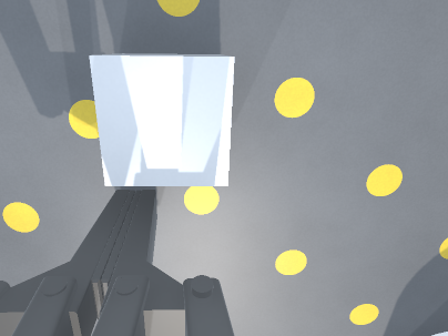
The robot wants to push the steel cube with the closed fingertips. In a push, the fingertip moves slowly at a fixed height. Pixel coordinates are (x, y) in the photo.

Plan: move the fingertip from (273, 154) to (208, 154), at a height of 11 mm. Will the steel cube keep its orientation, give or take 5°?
No

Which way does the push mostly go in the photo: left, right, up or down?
left
